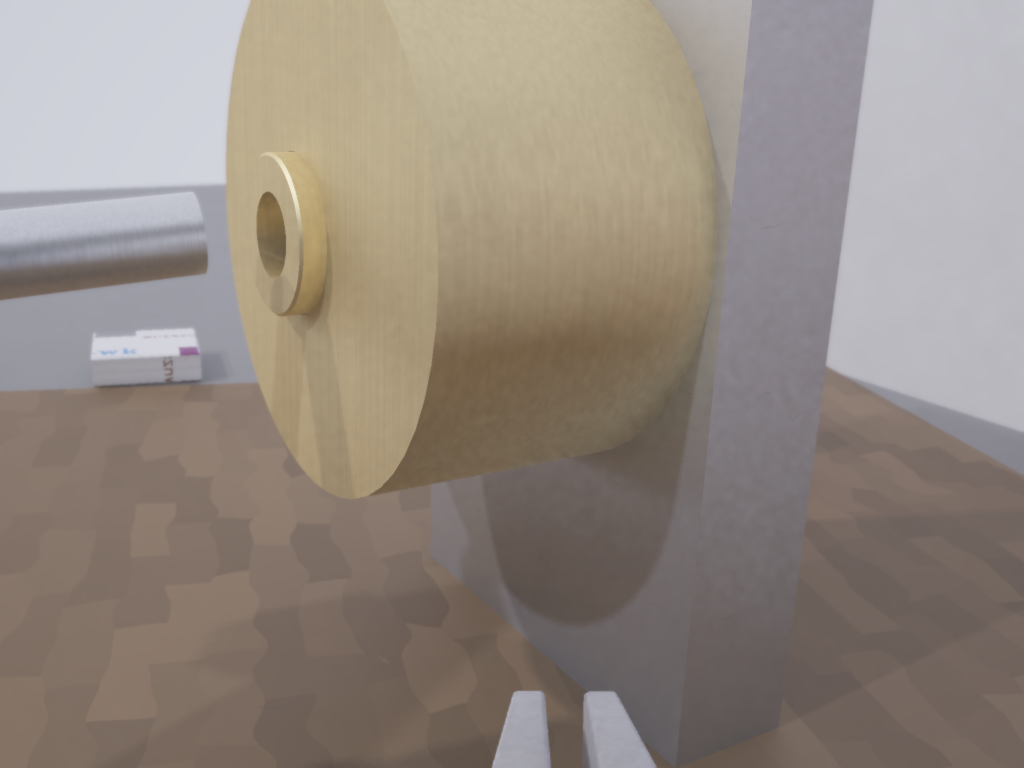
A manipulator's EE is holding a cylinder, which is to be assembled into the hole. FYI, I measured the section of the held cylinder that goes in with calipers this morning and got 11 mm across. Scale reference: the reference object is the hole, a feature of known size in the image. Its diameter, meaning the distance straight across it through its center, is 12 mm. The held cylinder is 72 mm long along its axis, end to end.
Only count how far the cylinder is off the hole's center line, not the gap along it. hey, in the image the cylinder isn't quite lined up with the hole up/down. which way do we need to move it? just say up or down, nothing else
down
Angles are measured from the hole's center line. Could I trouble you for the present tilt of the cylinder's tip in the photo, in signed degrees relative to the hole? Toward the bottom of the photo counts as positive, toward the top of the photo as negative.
-3°
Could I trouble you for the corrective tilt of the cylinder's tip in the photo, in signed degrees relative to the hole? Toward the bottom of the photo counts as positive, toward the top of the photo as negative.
+3°
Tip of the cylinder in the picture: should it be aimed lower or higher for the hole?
lower
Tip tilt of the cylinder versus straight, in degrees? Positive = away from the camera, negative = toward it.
-6°
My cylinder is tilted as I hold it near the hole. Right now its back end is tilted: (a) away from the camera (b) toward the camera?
a
